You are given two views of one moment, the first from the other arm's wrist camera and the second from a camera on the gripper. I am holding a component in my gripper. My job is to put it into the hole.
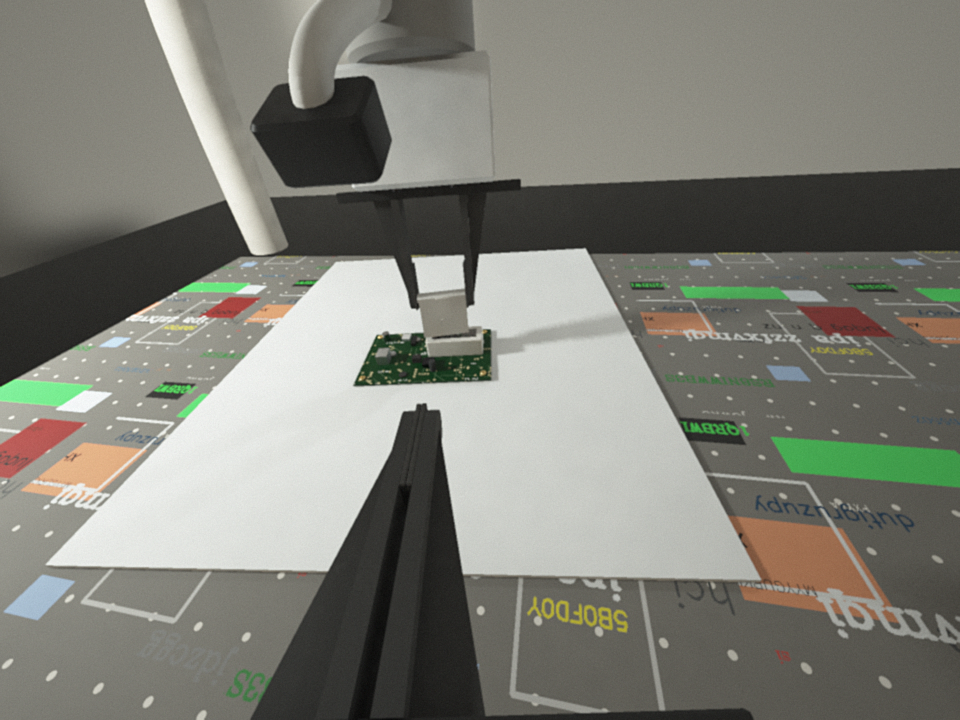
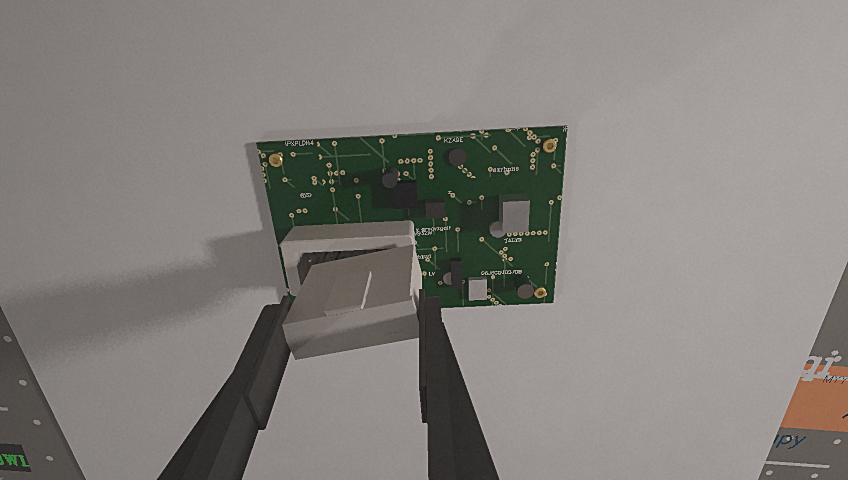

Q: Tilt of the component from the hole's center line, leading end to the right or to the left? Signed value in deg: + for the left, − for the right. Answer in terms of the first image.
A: 2
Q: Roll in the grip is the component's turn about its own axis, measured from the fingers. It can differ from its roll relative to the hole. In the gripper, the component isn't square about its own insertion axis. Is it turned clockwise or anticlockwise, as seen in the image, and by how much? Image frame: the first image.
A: anticlockwise, 10°
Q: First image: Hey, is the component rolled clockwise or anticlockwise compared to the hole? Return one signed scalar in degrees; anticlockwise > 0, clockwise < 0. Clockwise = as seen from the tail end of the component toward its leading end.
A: 10
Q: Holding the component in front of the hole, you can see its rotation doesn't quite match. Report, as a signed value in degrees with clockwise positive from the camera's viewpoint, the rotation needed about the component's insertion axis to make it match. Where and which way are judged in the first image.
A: +10 degrees
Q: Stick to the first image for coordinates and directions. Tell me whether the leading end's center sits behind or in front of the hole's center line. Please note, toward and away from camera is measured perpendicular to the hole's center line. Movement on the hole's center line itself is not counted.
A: behind
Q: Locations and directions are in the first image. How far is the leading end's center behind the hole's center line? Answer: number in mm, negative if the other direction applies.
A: 1.1
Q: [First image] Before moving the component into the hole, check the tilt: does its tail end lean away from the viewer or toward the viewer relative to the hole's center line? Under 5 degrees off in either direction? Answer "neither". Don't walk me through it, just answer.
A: neither
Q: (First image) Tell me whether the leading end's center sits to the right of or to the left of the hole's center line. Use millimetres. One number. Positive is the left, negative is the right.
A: 5.8
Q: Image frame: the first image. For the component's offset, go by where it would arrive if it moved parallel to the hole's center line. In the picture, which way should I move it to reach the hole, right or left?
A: right
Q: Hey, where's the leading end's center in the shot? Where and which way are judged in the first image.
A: (446, 331)
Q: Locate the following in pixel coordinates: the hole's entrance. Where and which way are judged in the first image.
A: (454, 333)
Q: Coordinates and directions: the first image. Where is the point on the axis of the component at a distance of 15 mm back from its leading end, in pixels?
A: (444, 313)
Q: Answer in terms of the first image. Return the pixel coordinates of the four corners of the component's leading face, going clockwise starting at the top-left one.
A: (424, 330), (467, 325), (468, 332), (424, 338)
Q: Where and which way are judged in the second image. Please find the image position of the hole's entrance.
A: (349, 267)
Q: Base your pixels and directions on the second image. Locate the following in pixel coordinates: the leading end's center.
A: (367, 269)
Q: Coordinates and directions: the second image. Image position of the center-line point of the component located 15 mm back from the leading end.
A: (360, 297)
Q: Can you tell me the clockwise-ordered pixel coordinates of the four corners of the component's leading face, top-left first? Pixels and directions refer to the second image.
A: (312, 264), (413, 243), (422, 274), (323, 293)
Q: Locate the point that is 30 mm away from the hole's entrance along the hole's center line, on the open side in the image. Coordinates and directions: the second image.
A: (330, 321)
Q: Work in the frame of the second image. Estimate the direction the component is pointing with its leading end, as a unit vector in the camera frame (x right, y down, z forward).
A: [0.01, -0.45, 0.89]
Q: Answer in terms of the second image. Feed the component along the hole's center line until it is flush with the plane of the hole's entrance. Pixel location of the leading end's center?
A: (368, 266)
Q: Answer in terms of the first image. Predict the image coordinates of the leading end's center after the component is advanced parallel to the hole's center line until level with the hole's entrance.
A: (446, 334)
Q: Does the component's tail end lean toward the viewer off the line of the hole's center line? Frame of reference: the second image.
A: no
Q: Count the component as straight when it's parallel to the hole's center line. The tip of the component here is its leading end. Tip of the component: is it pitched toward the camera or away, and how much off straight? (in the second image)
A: Toward, 3°
